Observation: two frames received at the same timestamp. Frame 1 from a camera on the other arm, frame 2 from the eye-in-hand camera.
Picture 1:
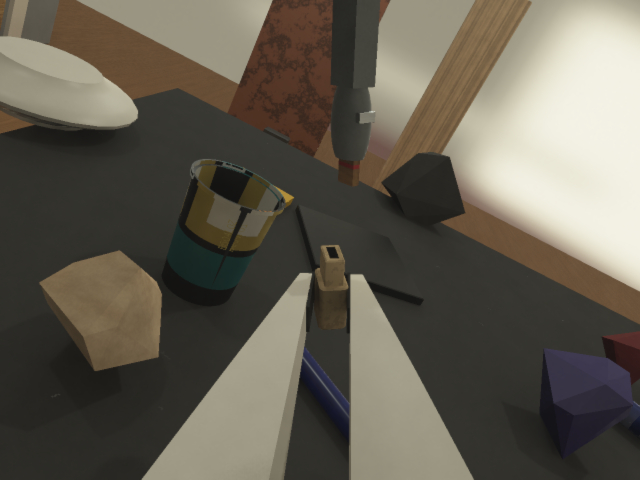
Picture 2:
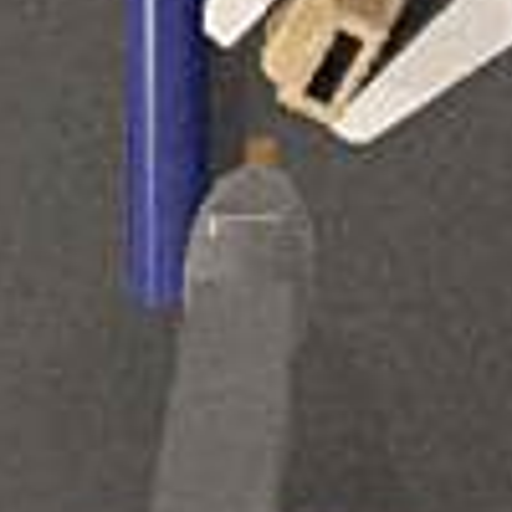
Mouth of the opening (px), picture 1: (332, 252)
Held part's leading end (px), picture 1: (348, 183)
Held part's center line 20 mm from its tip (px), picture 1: (351, 112)
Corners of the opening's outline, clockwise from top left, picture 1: (326, 247), (334, 246), (339, 258), (329, 258)
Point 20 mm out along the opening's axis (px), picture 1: (335, 190)
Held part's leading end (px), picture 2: (262, 173)
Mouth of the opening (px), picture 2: (333, 67)
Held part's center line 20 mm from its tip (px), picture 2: (247, 291)
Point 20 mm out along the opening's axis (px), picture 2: (336, 151)
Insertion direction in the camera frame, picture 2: [0.07, -0.46, 0.89]
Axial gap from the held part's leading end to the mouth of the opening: 20 mm
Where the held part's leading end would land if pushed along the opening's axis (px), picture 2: (265, 87)
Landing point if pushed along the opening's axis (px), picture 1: (344, 244)
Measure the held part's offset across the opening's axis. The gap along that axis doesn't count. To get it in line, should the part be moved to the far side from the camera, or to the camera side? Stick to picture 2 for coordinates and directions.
To the camera side, 2 mm.
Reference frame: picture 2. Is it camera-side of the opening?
No.
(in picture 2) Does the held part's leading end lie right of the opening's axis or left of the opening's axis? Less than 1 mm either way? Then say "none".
Left
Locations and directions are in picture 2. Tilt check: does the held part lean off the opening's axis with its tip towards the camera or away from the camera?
Towards
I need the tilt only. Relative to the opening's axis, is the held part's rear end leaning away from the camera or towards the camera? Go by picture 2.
Away
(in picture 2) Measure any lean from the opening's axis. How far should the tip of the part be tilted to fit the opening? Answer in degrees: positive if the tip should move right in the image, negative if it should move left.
-3°
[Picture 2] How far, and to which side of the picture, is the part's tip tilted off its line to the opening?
3° to the right
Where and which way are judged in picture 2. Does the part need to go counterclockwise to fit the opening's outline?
No
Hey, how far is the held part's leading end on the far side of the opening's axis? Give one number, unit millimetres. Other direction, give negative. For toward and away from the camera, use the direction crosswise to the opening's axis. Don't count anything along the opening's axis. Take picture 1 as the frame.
5
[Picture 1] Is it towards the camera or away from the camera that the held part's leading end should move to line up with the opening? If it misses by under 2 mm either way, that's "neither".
Towards
